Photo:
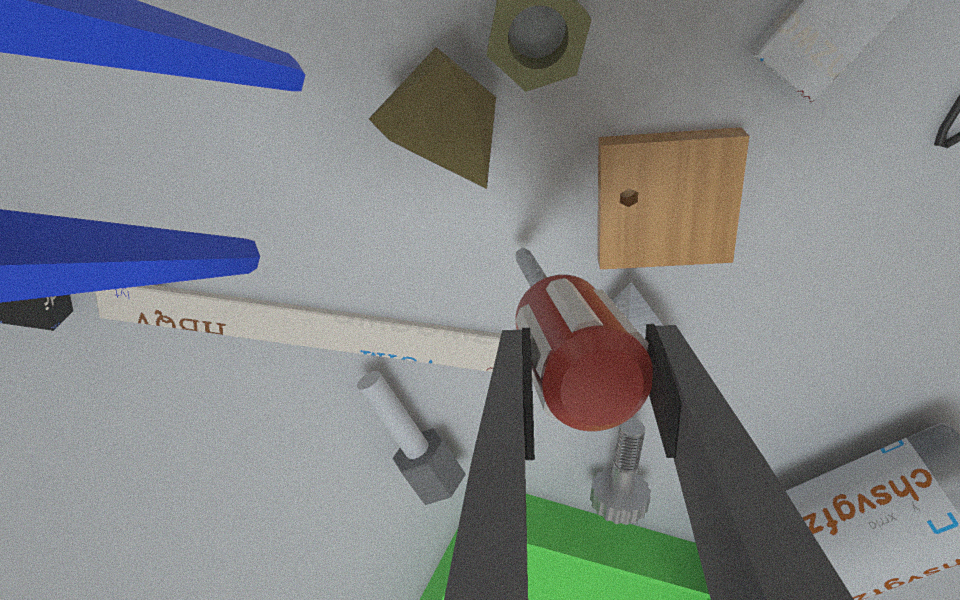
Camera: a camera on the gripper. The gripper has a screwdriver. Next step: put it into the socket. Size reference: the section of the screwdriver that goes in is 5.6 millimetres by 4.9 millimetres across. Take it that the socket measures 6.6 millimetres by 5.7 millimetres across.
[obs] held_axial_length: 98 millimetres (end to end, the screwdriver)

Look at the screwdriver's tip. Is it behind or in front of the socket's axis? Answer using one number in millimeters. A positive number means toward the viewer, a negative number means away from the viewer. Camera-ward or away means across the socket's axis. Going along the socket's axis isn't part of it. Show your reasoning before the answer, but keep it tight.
Tip at (522, 255), socket at (628, 197)
Gap along the axis ≈ 0.7 mm
Pushed straight in, it lands at (522, 254)
Its miss has a component of 35.8 px away from the viewer
Scale that way ≈ 2.78 px/mm
Offset = 35.8 / 2.78 = 12.9 mm
So: -12.9
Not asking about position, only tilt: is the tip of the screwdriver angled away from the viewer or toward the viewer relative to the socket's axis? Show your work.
If it were straight, the screwdriver would be seen about 28° from end-on
It's seen about 18° from end-on
Its back end leans 28 - 18 = 10° toward the viewer, so its tip points away from the viewer
So: away
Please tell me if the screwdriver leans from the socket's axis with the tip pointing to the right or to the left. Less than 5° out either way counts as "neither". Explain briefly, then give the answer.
Tip at (522, 255)
50 mm back along its center line: (553, 306)
If it were straight, that would be at (525, 343)
The difference has a component of 35.0 px to the right
At about 3.77 px/mm, that's 35.0 / 3.77 = 9.3 mm
Its back end leans asin(9.3 / 50) = 11° that way, so its tip points to the left
So: left
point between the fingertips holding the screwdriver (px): (587, 350)
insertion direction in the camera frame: [0.04, -0.53, 0.85]
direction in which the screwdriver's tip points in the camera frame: [-0.10, -0.33, 0.94]
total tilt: 15°
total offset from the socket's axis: 38.7 mm
